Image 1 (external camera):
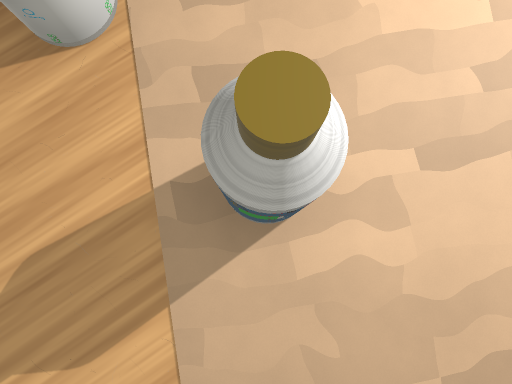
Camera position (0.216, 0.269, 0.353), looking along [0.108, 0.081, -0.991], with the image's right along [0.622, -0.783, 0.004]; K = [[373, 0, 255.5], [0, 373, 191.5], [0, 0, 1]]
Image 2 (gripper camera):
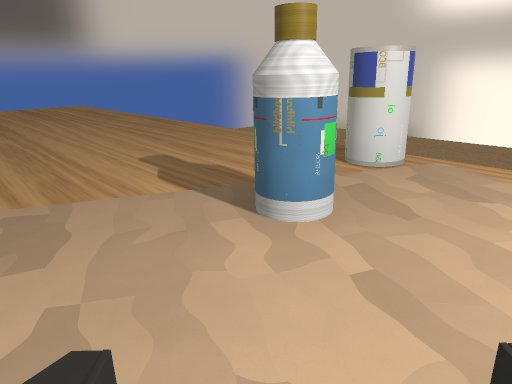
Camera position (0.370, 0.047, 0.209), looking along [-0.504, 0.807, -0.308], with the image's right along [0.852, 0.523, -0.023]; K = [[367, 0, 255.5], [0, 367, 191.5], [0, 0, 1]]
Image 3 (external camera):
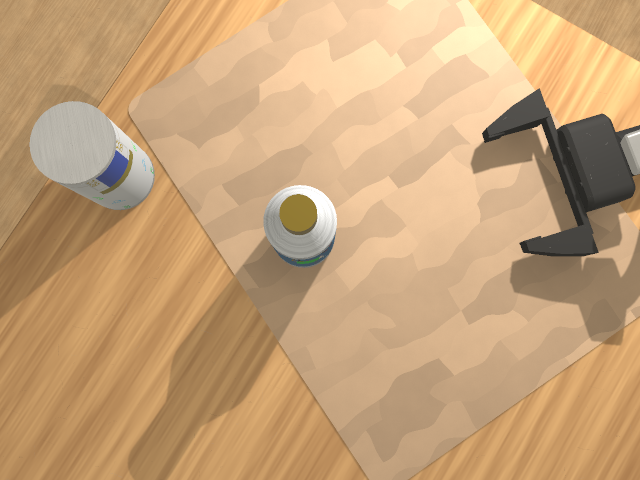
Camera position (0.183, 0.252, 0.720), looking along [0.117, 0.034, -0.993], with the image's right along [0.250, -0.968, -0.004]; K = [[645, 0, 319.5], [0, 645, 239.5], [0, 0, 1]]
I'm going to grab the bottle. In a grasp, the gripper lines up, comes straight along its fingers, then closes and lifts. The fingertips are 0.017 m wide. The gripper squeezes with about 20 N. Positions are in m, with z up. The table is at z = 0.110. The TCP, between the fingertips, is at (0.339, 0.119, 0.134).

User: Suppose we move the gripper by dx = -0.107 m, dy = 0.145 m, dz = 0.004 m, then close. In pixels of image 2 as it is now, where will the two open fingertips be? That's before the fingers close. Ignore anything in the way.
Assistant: (183, 177) and (319, 174)

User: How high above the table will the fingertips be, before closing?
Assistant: 0.029 m

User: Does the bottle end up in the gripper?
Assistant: No.

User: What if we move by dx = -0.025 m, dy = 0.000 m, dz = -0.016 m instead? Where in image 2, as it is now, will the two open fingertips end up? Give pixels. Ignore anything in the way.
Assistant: (69, 383) and (387, 378)

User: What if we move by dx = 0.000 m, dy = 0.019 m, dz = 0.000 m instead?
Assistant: (167, 332) and (492, 326)
